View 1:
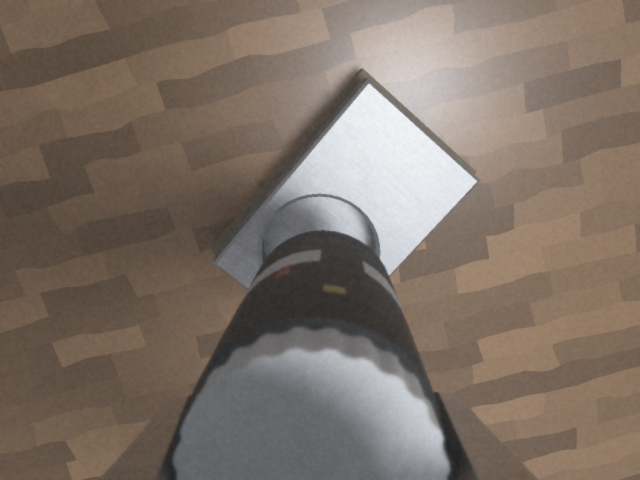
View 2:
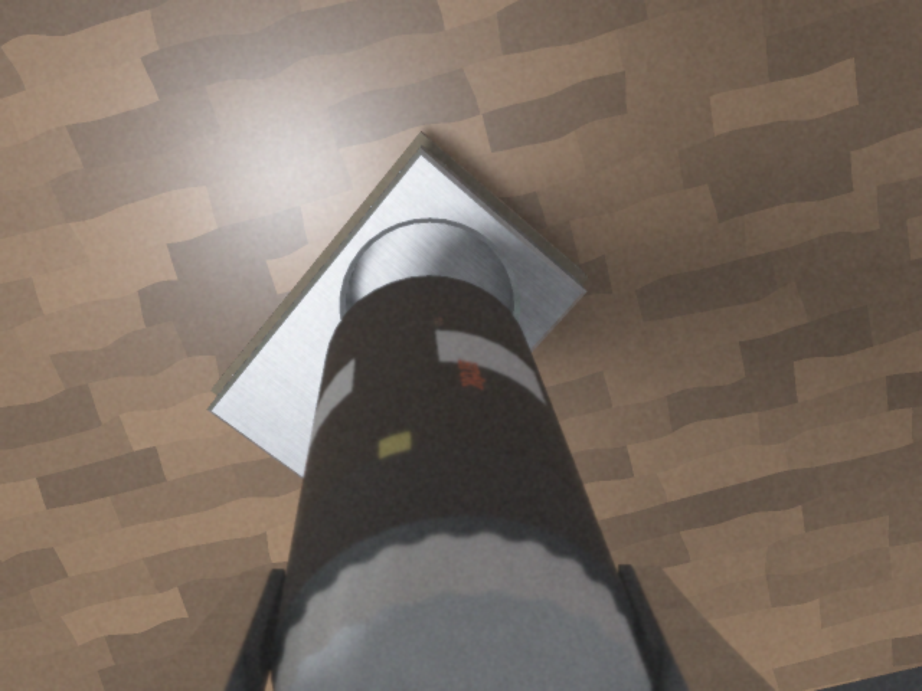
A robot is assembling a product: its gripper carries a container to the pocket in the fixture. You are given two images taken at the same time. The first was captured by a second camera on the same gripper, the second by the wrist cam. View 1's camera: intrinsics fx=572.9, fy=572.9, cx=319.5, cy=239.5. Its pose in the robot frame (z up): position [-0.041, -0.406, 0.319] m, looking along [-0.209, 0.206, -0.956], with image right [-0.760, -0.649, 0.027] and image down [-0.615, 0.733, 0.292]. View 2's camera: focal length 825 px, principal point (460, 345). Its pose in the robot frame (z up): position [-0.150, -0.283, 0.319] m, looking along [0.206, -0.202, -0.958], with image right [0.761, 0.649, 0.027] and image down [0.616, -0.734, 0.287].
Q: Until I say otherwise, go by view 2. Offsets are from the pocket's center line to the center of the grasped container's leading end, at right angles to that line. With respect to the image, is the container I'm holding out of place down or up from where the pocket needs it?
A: down
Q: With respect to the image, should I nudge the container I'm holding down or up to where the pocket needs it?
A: up
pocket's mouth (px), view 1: (319, 253)
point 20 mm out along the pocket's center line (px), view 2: (429, 323)
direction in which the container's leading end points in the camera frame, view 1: [0.02, -0.18, 0.98]
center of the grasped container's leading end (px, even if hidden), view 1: (322, 297)
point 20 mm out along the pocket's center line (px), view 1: (320, 267)
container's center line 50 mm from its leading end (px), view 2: (437, 464)
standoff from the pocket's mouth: 6.28 cm
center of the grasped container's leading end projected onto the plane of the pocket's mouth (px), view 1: (319, 250)
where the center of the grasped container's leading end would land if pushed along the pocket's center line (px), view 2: (430, 313)
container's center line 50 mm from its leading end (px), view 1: (319, 341)
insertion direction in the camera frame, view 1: [-0.03, -0.29, 0.96]
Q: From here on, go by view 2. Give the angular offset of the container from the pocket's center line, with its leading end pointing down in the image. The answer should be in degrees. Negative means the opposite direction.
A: -6
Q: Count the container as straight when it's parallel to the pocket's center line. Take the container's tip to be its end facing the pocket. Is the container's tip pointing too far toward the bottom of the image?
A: No
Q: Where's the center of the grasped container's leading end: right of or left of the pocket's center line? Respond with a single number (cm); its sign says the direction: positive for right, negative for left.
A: 0.00
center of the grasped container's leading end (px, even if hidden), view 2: (428, 370)
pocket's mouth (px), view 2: (430, 308)
